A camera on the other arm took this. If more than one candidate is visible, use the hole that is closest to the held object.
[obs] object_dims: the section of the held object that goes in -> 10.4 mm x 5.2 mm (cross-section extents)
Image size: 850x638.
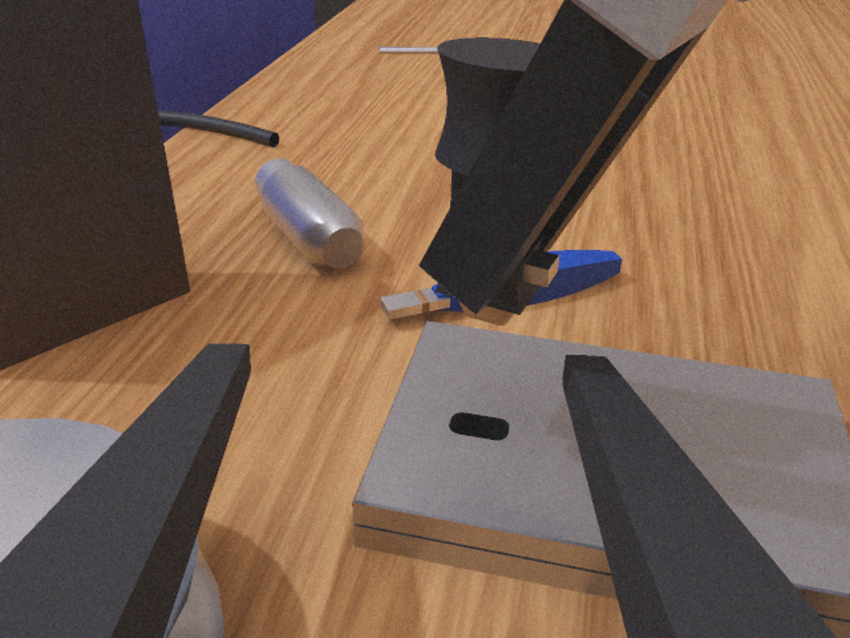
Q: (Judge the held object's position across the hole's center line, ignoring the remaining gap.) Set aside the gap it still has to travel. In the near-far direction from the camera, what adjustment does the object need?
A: Move it nearer the camera.

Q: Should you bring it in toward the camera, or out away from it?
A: In toward the camera

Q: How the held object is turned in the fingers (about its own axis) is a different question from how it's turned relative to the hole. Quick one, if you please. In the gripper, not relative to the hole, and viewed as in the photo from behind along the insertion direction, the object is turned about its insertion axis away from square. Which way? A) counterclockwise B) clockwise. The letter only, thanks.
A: A

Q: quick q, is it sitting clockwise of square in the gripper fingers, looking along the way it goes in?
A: no

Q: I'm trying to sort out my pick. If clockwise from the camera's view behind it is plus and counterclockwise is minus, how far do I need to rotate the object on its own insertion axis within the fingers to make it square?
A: 8°

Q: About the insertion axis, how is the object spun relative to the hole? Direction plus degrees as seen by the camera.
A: CW 13°
